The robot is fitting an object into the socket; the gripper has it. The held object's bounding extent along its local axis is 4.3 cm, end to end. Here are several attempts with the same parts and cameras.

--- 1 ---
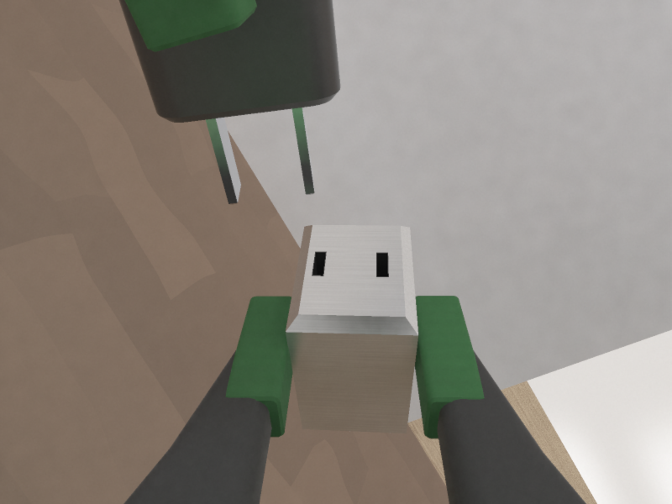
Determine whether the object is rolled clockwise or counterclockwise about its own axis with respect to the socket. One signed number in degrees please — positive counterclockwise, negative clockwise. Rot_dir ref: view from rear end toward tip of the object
8
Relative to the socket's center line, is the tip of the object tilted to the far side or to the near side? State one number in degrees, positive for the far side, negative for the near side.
-6

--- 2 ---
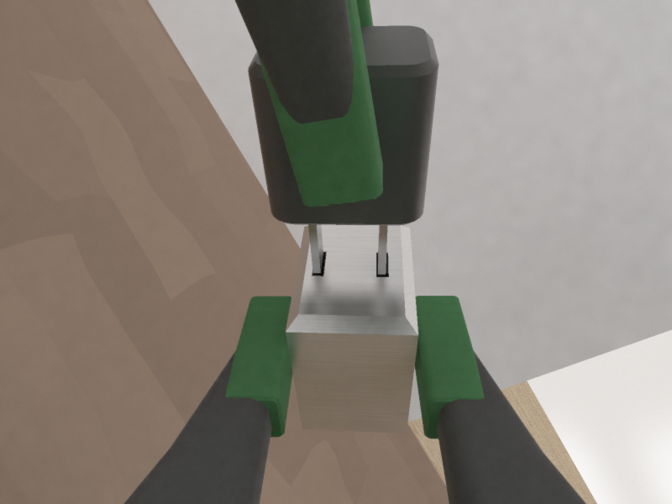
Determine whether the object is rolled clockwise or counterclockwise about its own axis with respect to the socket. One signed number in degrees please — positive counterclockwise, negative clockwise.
0
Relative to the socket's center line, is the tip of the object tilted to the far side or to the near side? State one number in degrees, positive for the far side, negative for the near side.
0

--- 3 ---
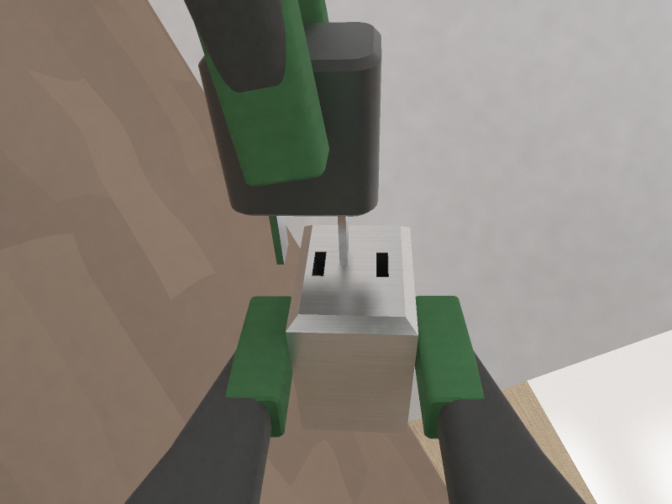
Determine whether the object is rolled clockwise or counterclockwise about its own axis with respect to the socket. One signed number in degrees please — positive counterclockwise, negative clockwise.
0
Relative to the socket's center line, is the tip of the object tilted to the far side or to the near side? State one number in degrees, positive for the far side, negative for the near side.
0

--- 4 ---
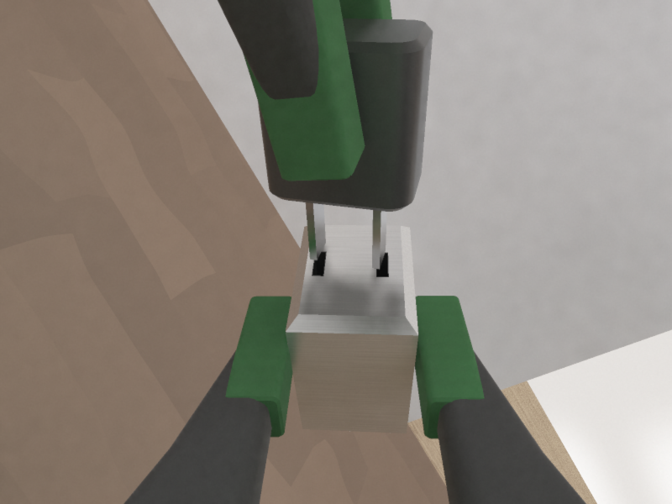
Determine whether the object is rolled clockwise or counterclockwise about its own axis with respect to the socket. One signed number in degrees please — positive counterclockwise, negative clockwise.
-12
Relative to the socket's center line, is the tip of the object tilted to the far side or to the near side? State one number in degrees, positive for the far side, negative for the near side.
-6

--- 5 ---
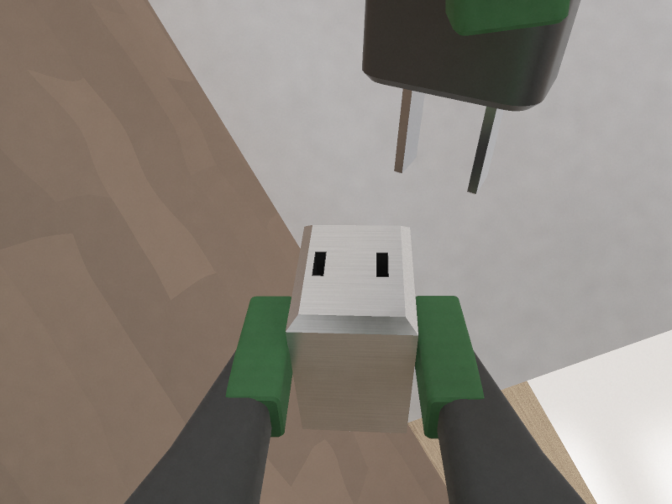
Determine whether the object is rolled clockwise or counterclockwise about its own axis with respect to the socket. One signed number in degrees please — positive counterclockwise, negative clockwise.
-25
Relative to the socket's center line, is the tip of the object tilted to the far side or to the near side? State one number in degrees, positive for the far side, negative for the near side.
-3

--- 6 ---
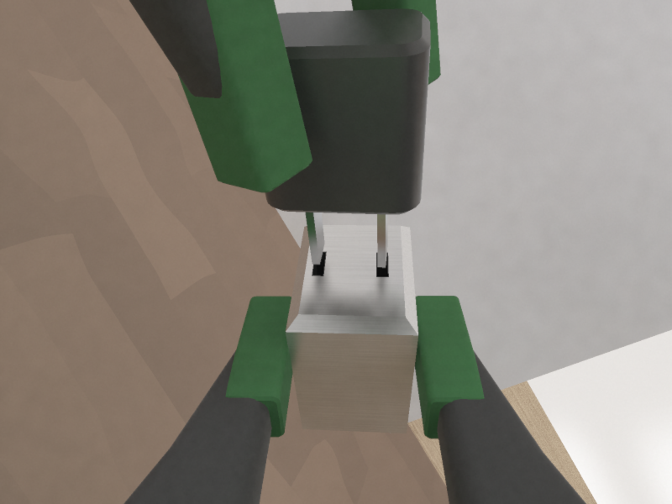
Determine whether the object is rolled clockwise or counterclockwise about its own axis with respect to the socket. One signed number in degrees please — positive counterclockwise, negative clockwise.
-4
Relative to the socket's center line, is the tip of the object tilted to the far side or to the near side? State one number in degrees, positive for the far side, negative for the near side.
-1

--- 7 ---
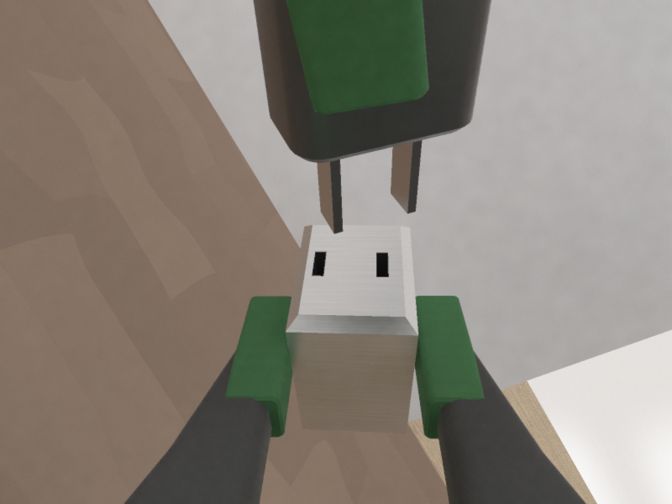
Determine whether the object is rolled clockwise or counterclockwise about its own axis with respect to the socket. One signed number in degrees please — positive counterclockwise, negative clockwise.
25
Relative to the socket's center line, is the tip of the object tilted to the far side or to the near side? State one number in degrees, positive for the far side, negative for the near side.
0

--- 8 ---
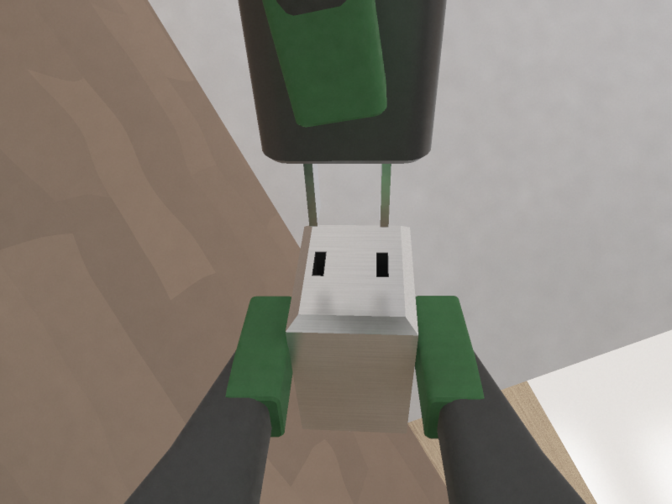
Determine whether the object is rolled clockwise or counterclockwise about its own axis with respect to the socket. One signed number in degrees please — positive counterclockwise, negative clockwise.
0
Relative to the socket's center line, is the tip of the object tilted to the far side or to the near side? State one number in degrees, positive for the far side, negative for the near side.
0
